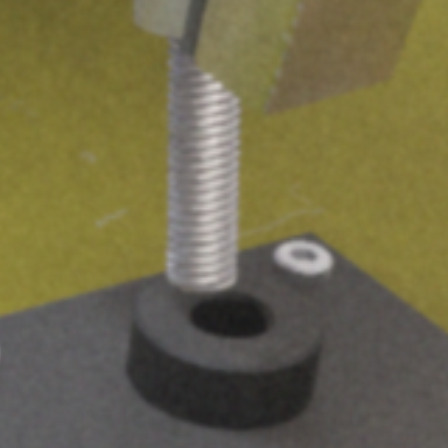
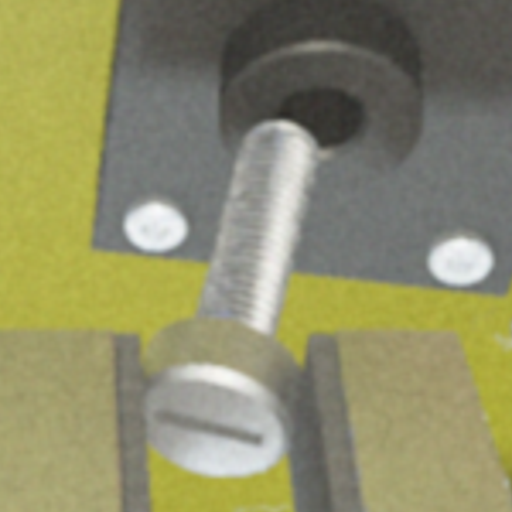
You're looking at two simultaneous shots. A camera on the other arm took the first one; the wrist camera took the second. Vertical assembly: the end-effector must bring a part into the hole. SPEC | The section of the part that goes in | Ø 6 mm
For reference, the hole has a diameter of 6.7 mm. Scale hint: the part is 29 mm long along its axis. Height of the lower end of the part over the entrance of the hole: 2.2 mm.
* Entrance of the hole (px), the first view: (229, 314)
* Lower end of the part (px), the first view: (201, 279)
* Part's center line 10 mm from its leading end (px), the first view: (203, 172)
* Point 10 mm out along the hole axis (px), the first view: (244, 215)
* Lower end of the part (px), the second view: (281, 148)
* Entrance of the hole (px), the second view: (320, 123)
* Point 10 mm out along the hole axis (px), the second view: (321, 213)
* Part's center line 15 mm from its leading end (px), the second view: (246, 283)
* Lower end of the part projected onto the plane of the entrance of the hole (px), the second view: (281, 129)
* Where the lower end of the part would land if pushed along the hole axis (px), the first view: (198, 300)
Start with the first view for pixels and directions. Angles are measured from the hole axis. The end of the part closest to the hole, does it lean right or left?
It leans right.
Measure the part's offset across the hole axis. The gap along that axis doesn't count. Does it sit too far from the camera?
Yes.
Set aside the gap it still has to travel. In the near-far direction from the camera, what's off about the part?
It's too far from the camera.
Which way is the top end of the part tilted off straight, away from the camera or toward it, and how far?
Away from the camera, 7 degrees
